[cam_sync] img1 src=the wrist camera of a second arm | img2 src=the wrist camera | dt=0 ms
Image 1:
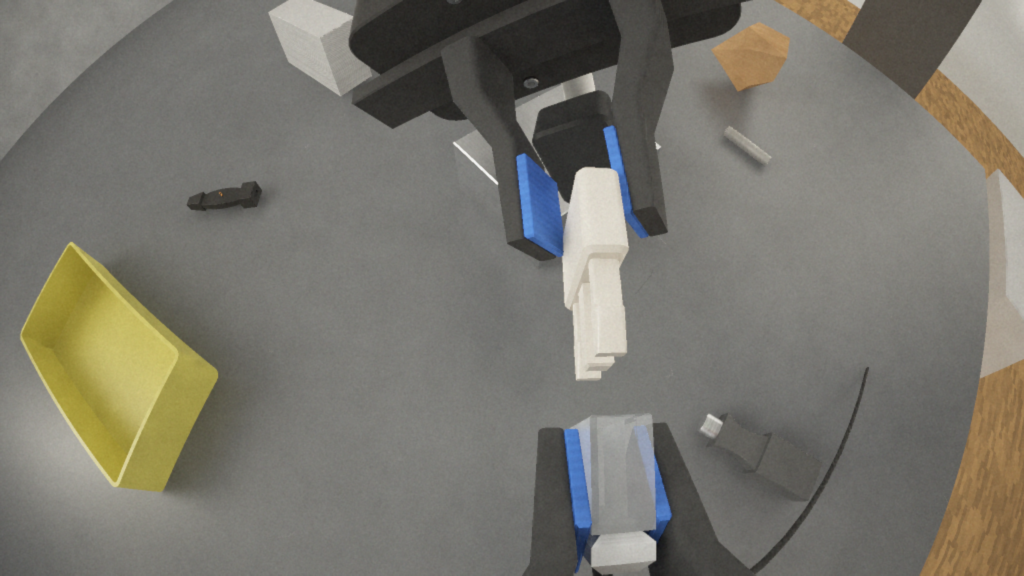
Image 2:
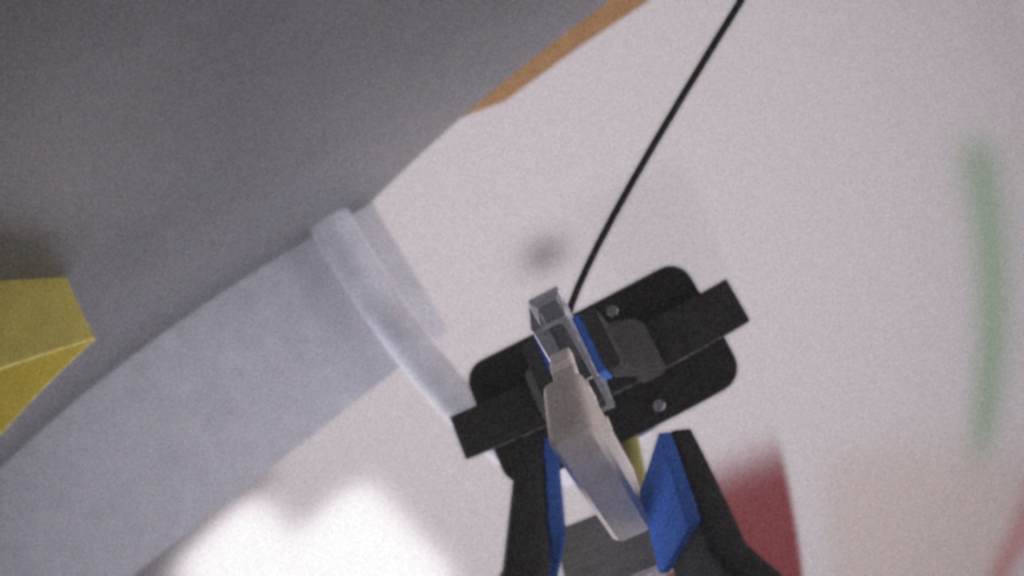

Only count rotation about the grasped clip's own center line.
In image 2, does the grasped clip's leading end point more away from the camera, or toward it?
Away

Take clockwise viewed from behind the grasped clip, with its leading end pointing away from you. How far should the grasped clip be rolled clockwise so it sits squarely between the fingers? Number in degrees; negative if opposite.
29
